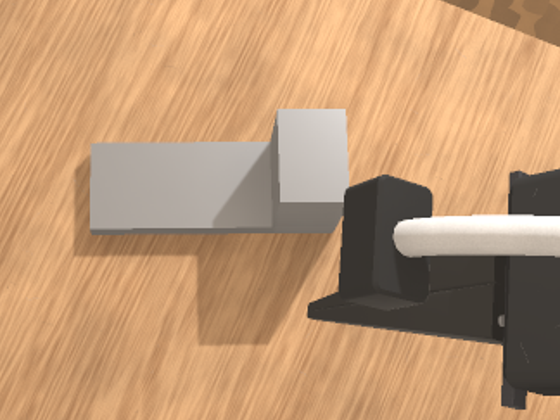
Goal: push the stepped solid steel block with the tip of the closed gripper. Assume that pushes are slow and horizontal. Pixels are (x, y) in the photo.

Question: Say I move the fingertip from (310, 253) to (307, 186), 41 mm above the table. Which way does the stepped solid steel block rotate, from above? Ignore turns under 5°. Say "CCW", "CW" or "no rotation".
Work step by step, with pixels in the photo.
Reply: In the photo, it goes mostly up.
The center of mass is at (257, 179). Projected to the push's height, it's at (259, 168).
The push's line passes right of the center of mass.
Pushing up, right of the center of mass, turns it counterclockwise.
Answer: CCW
